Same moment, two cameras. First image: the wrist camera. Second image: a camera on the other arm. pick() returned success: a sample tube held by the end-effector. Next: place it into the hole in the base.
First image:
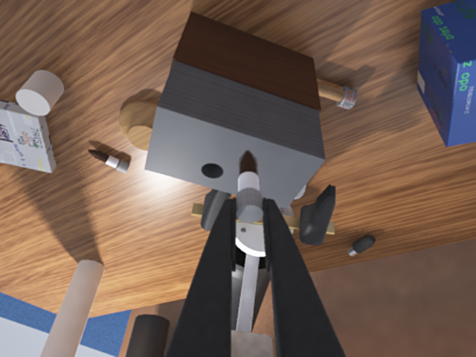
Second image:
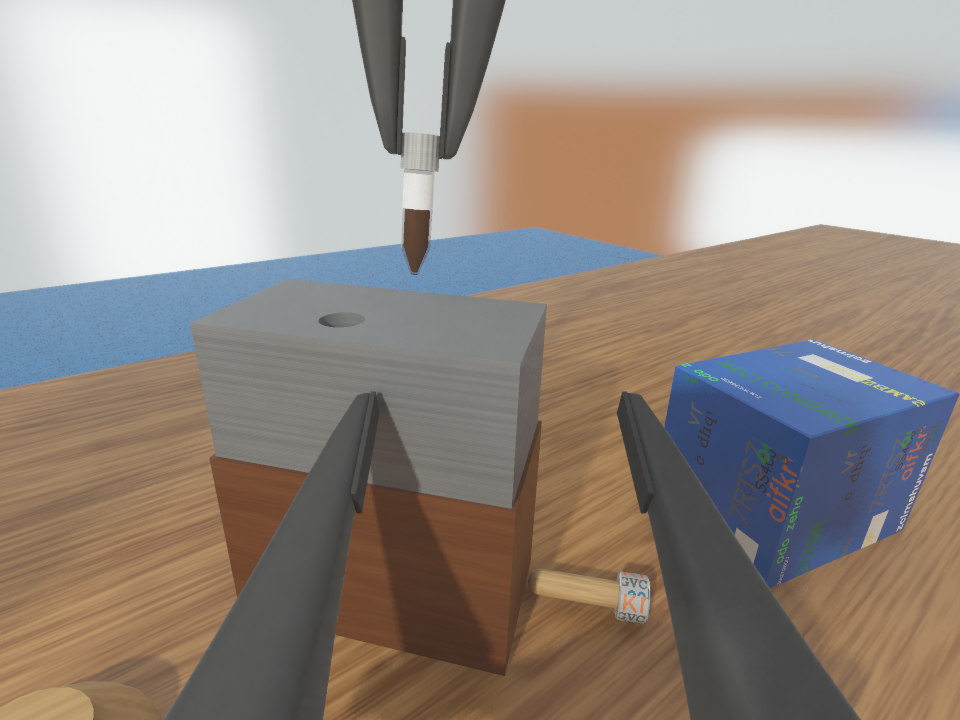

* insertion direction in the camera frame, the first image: [0.07, -0.75, 0.66]
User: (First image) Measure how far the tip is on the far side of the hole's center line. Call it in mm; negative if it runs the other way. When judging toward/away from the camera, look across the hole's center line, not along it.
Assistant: -26.2
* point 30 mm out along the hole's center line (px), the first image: [205, 212]
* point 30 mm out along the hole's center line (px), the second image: [333, 213]
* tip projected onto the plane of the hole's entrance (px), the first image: [248, 142]
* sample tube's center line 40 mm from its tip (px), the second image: [420, 144]
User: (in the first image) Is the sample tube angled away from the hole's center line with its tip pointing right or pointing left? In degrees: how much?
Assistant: left, 3°
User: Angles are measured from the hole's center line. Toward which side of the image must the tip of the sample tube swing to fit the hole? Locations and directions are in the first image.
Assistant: Right
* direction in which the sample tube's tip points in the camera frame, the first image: [0.00, -0.69, 0.73]
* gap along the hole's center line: 7.2 mm
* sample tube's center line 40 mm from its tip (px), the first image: [249, 209]
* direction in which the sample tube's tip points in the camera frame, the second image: [-0.09, 0.95, 0.30]
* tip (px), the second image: [414, 274]
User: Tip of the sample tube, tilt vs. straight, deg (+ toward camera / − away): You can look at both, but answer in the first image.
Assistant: -6°
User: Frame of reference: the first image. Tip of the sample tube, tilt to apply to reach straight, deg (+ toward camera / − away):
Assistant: 6°
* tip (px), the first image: [247, 151]
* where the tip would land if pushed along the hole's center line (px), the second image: [414, 295]
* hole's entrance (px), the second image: [342, 319]
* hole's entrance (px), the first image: [212, 170]
